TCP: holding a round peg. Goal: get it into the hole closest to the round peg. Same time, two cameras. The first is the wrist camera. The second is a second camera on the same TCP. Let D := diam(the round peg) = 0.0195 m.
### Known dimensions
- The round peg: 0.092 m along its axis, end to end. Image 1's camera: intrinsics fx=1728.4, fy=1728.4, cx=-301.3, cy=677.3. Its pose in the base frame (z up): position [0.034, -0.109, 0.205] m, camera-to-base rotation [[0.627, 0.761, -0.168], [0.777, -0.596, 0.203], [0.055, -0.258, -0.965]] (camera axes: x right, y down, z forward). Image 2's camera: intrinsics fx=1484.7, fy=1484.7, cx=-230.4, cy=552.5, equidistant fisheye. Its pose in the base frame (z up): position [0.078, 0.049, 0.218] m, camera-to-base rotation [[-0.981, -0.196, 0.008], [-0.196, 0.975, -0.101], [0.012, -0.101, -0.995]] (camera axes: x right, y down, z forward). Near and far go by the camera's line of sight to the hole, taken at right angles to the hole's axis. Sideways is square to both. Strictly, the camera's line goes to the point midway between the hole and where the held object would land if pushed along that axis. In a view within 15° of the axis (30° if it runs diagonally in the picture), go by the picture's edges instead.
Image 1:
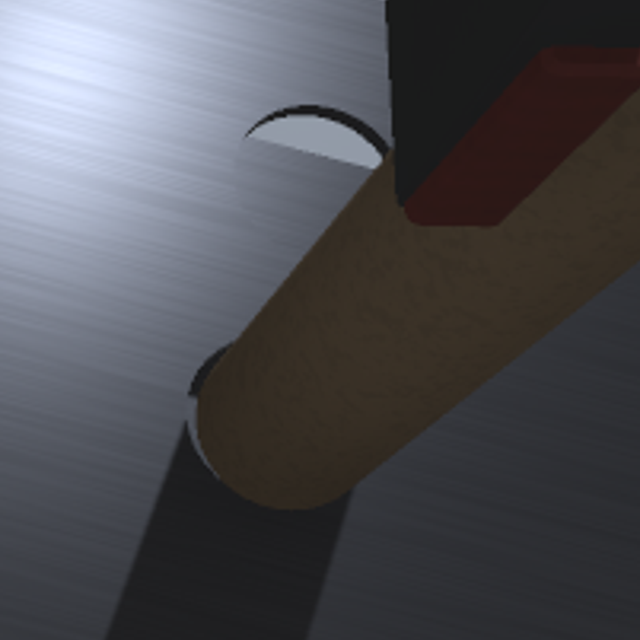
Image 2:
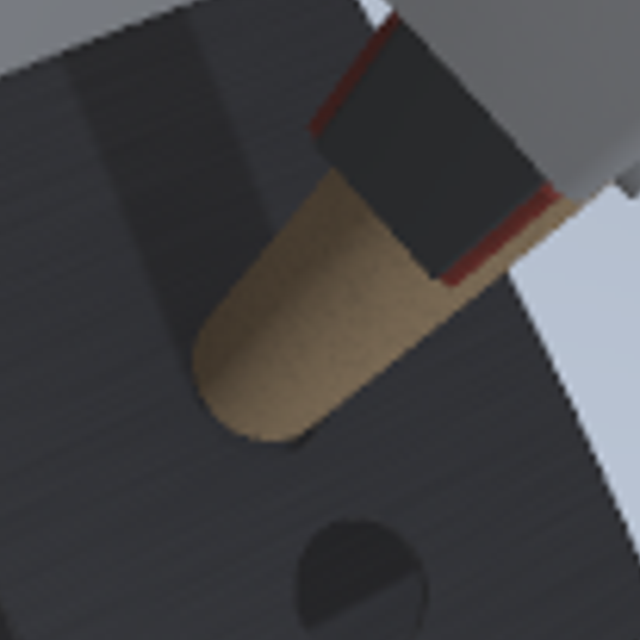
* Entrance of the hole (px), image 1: (275, 418)
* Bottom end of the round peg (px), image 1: (286, 422)
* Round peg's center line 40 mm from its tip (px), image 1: (445, 265)
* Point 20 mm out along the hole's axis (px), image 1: (352, 336)
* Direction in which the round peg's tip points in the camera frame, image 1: [0.00, 0.19, 0.98]
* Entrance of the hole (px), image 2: (264, 384)
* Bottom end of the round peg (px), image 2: (263, 368)
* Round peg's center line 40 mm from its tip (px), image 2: (379, 254)
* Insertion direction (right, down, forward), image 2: [-0.01, 0.10, 0.99]
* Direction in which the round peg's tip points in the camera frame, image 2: [0.00, 0.19, 0.98]
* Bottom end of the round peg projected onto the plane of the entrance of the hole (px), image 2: (256, 373)
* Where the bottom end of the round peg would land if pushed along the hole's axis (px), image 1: (275, 433)
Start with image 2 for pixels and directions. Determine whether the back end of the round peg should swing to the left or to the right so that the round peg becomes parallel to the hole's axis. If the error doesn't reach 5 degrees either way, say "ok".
ok
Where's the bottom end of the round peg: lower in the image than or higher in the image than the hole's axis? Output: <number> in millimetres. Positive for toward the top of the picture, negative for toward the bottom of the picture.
1
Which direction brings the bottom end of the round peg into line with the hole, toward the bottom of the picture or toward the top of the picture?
Down
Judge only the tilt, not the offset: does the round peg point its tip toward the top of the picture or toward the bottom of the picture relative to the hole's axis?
Down
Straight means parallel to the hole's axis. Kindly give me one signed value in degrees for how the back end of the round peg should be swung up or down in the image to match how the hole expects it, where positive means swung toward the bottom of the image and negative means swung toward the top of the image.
+5°
